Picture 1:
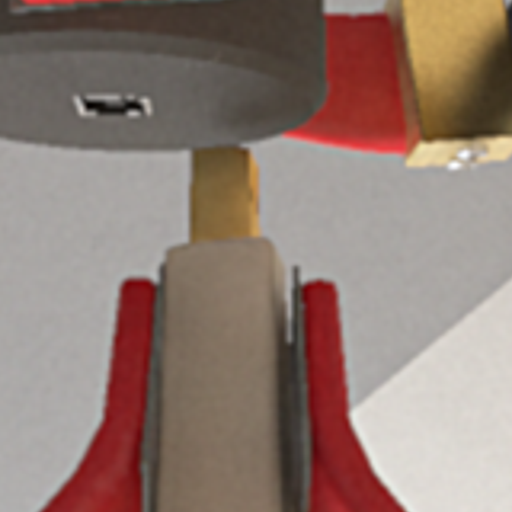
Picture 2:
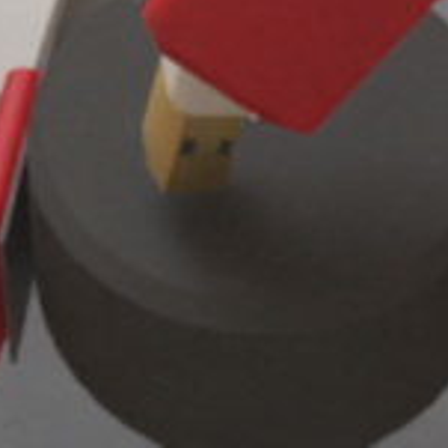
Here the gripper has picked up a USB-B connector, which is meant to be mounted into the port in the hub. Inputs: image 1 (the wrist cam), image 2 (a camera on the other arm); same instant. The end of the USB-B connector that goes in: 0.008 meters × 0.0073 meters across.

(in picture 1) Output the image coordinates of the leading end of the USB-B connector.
(226, 159)
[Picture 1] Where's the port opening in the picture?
(113, 105)
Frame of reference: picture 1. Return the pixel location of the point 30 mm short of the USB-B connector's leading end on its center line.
(226, 430)
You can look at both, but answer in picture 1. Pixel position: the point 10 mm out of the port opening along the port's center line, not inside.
(106, 193)
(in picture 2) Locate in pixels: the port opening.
(281, 87)
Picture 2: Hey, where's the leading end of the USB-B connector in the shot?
(186, 161)
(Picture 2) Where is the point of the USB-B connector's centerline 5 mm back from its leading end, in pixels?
(198, 120)
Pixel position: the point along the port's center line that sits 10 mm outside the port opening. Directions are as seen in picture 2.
(282, 9)
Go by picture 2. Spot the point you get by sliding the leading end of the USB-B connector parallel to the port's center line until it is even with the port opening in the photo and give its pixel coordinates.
(186, 195)
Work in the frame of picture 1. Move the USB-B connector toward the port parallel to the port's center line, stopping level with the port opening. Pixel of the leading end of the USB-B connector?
(226, 126)
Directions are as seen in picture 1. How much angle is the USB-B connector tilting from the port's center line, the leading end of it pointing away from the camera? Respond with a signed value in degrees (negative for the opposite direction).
14
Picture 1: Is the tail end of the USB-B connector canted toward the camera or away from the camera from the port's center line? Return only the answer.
Toward
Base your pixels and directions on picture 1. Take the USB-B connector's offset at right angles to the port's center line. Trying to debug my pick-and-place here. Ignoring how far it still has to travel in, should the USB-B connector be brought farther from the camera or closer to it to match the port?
Closer
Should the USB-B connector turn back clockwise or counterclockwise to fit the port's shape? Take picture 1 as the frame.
clockwise
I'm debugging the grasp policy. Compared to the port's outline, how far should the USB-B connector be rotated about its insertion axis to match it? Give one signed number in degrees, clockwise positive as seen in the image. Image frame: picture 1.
13°
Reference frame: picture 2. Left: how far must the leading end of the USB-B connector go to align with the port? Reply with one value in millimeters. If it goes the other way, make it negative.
-9.8
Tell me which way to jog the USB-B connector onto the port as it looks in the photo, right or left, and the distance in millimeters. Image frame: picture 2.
Right, 9.8 millimeters
